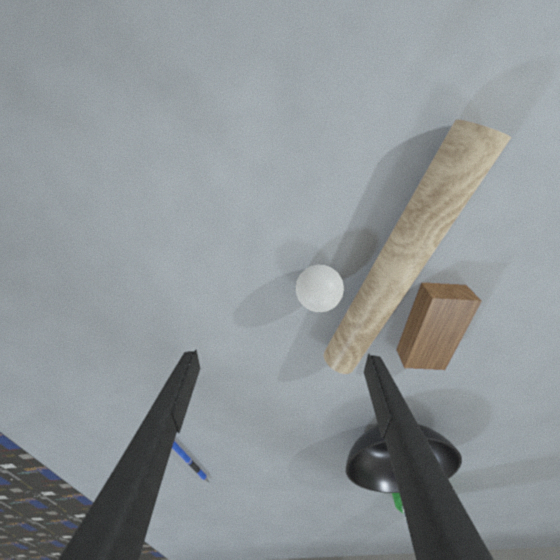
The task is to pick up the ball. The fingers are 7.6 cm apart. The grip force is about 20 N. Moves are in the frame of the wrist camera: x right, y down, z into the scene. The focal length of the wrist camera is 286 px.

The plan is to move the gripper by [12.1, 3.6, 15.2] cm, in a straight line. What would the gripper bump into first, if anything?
The rod
